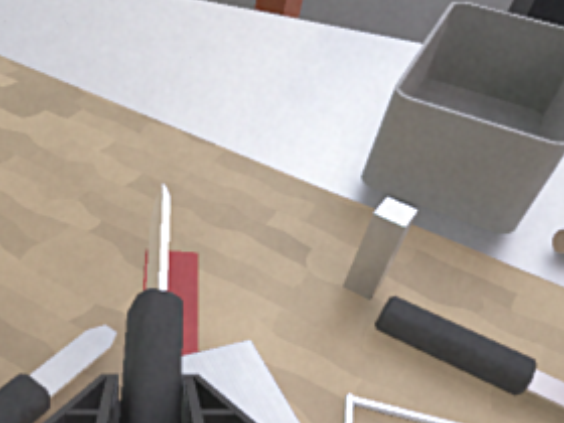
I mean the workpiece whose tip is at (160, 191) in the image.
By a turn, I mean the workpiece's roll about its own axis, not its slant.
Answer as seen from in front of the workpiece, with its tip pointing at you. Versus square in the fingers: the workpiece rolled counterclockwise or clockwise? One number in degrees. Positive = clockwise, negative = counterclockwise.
-19

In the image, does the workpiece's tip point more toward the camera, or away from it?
away

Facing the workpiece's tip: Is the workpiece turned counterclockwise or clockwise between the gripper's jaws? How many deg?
counterclockwise, 19°
